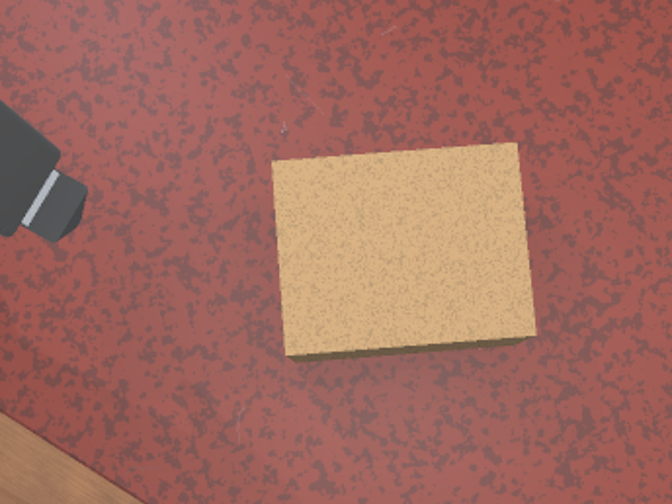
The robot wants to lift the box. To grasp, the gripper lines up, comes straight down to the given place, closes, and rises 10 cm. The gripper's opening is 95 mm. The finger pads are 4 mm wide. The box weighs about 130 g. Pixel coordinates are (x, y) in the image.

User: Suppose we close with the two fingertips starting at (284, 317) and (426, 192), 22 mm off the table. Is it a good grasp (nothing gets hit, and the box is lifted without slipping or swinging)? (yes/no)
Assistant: no
